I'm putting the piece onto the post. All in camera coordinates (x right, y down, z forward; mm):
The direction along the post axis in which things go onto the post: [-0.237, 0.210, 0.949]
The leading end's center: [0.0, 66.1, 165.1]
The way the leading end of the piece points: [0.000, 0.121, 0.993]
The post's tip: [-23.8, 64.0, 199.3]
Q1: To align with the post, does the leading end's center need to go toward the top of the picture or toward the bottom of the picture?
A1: up
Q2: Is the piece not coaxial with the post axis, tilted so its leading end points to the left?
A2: no
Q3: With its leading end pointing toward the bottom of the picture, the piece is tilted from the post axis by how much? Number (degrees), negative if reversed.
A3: -5
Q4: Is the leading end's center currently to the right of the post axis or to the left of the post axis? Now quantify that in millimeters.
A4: 15.4 mm right
